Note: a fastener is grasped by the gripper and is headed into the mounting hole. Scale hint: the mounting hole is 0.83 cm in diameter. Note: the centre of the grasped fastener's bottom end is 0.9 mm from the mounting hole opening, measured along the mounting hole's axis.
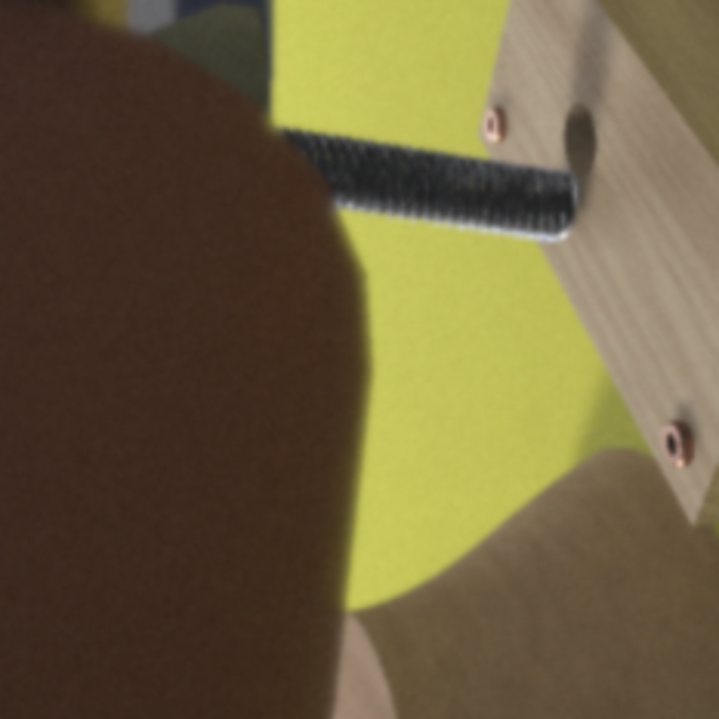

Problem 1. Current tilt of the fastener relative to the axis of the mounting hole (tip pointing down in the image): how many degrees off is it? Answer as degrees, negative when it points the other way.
11
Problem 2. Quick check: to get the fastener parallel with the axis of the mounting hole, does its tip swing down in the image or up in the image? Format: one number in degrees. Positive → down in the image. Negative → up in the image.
-11
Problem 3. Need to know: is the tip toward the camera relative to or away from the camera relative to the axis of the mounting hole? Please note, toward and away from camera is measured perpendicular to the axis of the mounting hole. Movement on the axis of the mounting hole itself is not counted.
away
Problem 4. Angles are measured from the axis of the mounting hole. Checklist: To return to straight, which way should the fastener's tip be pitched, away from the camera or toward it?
The tip should be pitched 3° toward the camera.
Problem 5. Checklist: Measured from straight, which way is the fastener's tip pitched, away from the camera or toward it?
The tip is pitched 3° away from the camera.
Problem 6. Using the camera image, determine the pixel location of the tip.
(564, 205)
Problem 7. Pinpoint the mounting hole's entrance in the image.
(579, 140)
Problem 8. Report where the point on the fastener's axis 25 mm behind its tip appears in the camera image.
(354, 174)
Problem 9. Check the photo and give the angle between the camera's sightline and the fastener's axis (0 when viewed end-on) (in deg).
62°
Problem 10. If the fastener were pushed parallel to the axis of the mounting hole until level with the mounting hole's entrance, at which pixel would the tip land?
(571, 205)
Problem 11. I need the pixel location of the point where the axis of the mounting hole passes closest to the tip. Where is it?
(572, 140)
